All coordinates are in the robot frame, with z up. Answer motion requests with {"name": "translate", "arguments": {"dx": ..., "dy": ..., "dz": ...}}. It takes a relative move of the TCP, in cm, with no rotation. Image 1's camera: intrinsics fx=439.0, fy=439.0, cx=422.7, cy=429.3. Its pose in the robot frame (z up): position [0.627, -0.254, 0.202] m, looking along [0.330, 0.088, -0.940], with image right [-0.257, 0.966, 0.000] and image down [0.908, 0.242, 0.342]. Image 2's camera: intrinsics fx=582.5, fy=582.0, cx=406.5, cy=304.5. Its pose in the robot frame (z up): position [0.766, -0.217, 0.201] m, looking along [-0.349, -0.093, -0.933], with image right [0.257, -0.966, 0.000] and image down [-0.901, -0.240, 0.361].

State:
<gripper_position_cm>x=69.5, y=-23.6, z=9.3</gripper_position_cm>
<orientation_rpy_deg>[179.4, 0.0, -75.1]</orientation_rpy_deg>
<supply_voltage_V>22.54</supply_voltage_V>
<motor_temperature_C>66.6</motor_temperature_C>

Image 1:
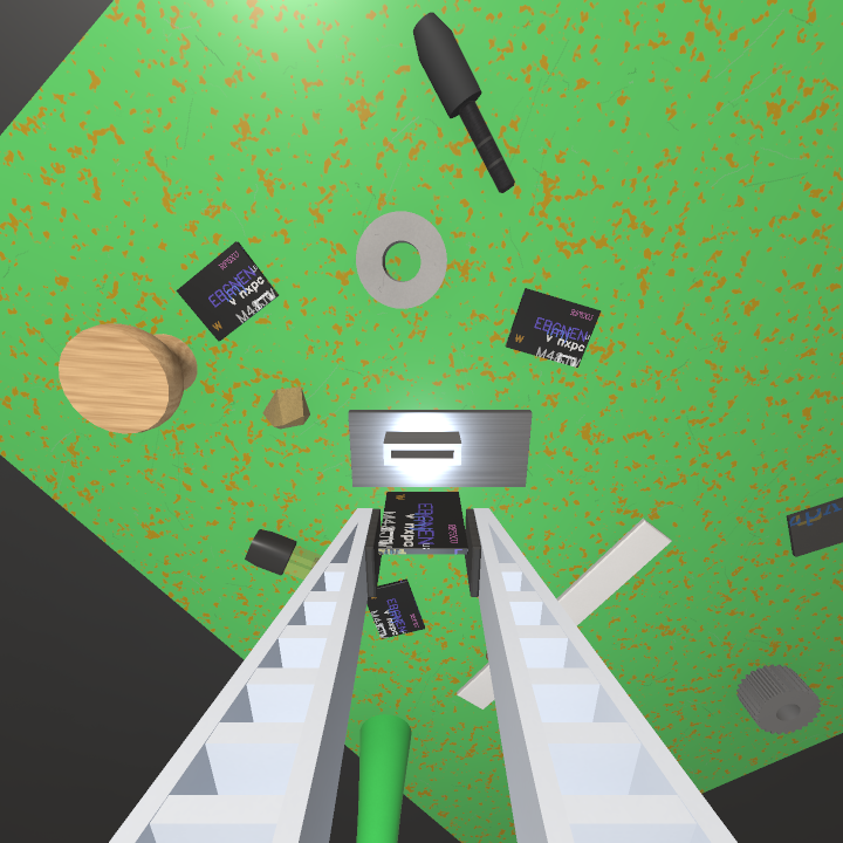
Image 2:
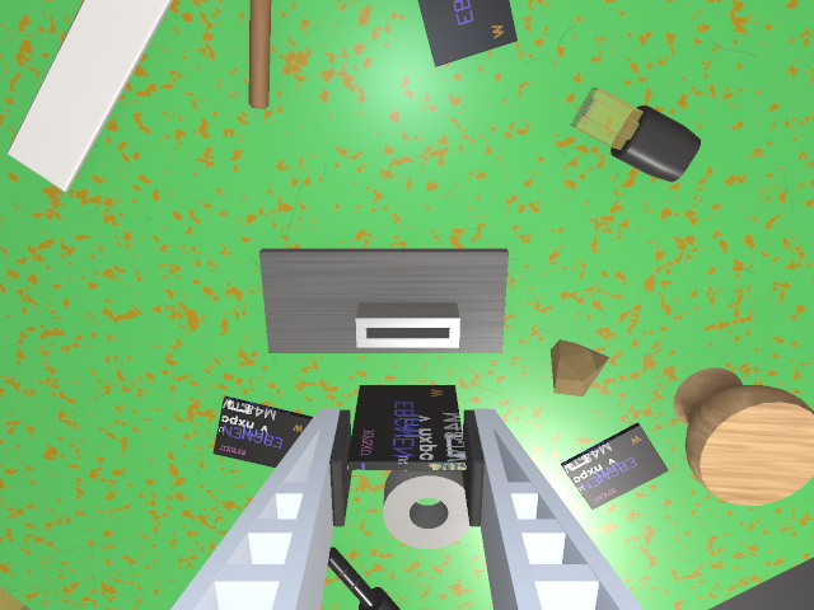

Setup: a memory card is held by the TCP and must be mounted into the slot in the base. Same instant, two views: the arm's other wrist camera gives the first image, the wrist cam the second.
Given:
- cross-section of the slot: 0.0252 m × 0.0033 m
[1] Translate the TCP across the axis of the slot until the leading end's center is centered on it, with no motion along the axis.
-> {"name": "translate", "arguments": {"dx": 0.0, "dy": 0.0, "dz": 0.0}}
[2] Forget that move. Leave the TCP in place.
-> {"name": "translate", "arguments": {"dx": 0.0, "dy": 0.0, "dz": 0.0}}
